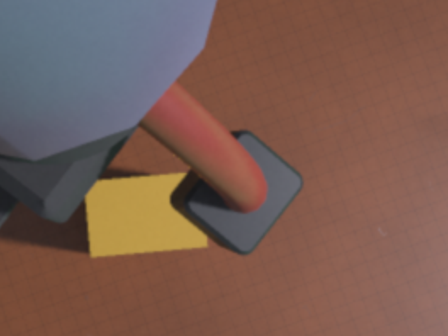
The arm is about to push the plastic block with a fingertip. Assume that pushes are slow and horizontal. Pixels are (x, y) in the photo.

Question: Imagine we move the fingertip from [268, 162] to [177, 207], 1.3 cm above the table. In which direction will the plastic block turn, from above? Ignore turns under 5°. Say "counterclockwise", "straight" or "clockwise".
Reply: straight
